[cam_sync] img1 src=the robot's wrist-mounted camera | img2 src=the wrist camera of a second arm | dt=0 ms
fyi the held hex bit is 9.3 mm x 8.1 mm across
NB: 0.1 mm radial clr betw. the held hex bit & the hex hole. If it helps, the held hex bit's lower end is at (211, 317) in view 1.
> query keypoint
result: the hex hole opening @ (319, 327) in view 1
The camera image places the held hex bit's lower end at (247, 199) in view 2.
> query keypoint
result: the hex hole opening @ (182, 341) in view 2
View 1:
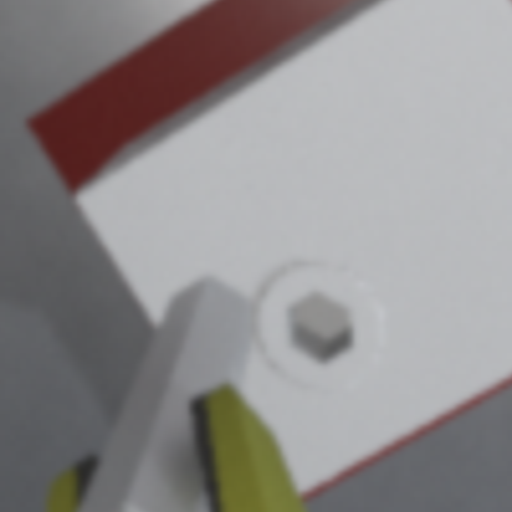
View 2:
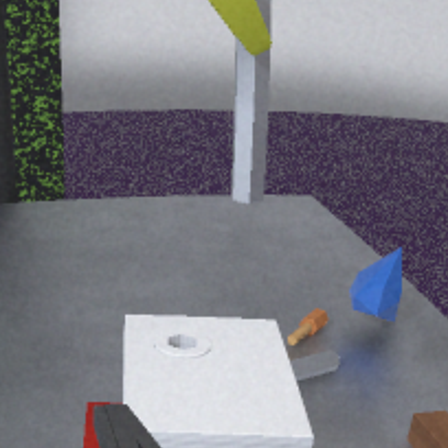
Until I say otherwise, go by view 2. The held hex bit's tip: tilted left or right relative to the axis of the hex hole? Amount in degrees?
1 degree right
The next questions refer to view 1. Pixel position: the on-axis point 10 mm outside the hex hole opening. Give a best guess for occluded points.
(314, 350)
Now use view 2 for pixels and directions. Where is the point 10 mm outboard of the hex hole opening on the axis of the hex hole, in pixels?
(184, 310)
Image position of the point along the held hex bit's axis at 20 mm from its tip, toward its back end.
(250, 126)
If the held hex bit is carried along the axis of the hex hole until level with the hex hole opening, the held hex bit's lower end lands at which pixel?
(234, 344)
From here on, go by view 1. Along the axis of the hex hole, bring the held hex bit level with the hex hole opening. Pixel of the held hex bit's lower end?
(254, 224)
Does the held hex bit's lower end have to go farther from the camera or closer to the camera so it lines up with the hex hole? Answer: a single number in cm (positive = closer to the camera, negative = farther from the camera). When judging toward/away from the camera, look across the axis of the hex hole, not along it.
-1.0
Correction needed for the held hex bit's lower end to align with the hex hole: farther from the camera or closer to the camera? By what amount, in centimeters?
1.0 cm farther
